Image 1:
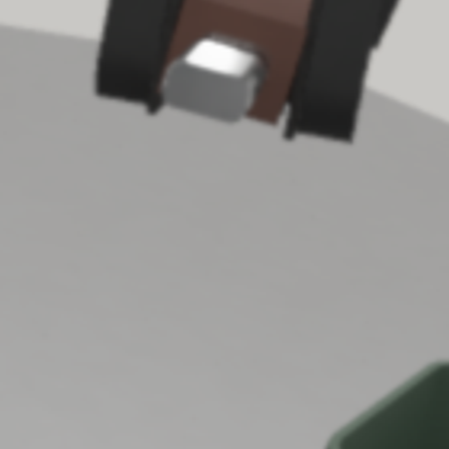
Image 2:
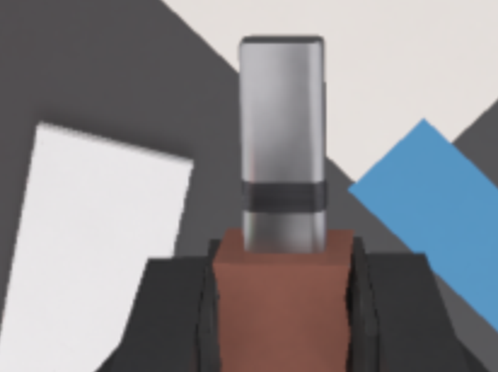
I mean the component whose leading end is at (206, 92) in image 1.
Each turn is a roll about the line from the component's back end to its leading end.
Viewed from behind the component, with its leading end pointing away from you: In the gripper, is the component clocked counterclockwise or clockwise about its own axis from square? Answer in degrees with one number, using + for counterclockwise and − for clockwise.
5
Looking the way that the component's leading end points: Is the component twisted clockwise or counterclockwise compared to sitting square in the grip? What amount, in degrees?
5 deg counterclockwise
